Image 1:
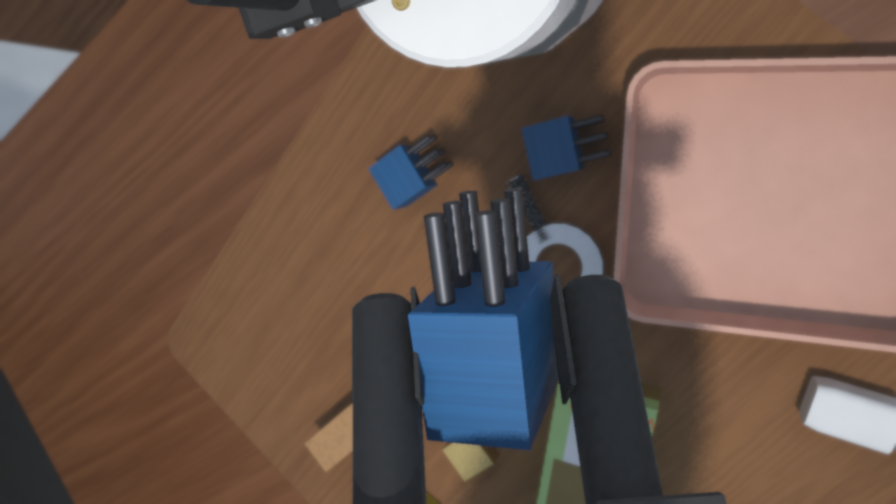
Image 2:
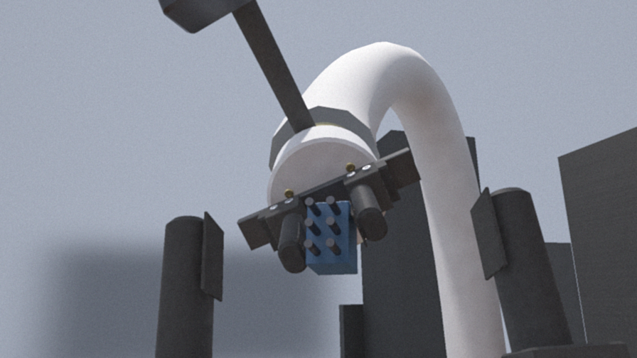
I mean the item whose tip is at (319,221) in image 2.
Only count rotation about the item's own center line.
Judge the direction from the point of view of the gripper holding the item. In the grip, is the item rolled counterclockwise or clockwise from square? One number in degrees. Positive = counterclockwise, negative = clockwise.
20
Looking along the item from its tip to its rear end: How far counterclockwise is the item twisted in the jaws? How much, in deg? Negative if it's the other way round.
-20
